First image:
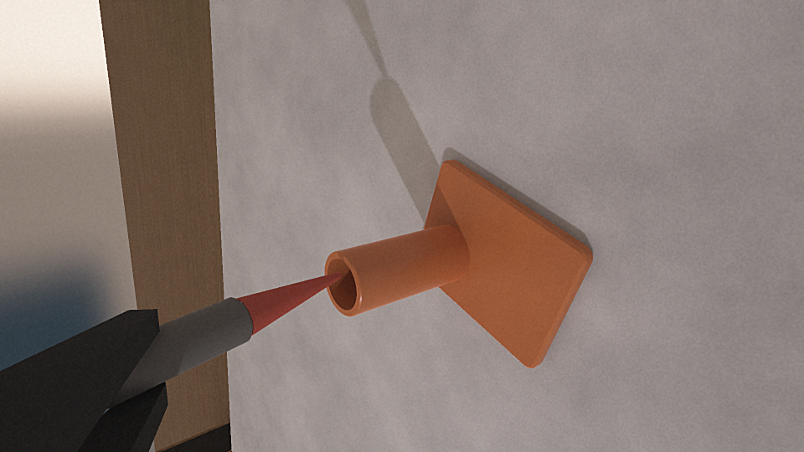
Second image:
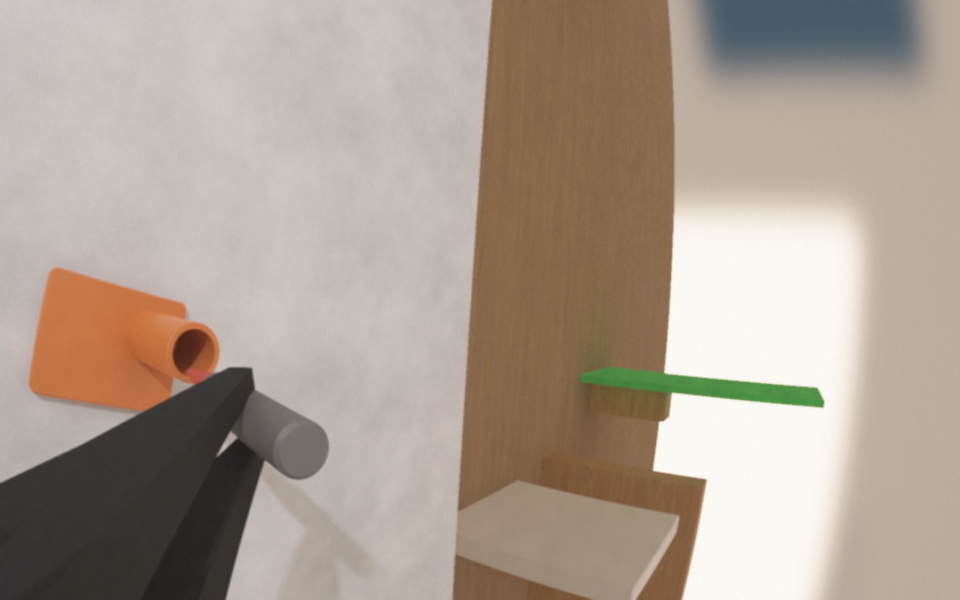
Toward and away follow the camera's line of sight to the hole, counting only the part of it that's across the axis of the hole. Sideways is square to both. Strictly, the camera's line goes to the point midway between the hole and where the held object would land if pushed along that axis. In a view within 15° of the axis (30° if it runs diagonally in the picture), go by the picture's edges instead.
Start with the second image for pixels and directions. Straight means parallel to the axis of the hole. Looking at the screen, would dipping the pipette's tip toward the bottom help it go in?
Yes
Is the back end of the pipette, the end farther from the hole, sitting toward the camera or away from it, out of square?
Toward the camera
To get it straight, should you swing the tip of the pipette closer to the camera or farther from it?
closer
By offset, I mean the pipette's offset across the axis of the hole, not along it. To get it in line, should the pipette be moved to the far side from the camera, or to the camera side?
To the far side from the camera, 1.1 mm.
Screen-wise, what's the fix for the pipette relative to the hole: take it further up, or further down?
Take it further up on the screen.
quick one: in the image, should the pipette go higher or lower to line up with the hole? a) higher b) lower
a
